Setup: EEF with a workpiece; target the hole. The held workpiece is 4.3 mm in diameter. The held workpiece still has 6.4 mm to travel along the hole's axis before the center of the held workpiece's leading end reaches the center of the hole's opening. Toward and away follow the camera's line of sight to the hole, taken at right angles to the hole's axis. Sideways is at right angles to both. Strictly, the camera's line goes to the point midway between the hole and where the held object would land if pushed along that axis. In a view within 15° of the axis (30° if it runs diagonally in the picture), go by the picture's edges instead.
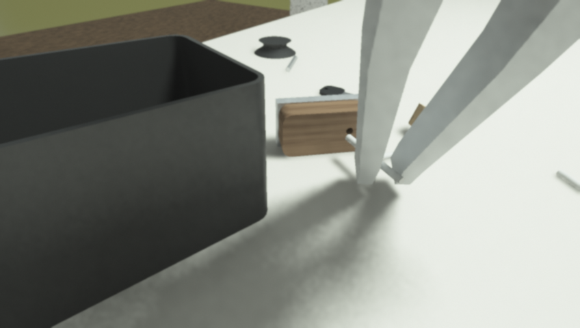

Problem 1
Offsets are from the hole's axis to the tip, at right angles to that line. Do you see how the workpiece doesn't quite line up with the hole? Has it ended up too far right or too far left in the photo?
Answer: It's ended up too far left.

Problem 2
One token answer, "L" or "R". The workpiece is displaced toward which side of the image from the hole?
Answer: L

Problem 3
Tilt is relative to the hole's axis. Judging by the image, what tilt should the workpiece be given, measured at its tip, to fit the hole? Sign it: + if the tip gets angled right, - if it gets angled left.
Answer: 12°

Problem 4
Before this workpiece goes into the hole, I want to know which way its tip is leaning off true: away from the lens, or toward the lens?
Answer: Toward the lens

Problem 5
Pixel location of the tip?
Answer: (348, 137)

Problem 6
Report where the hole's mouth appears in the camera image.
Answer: (349, 131)

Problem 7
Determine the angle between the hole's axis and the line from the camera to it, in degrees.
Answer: 36

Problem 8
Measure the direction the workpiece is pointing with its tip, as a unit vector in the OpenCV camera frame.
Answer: [-0.44, -0.52, 0.74]

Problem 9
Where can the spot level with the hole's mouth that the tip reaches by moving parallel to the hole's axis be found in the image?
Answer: (344, 132)

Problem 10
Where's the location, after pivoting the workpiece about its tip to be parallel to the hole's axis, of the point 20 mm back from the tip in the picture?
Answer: (359, 154)

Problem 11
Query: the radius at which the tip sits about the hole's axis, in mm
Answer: 3.3

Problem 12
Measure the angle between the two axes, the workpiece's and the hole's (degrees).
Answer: 15
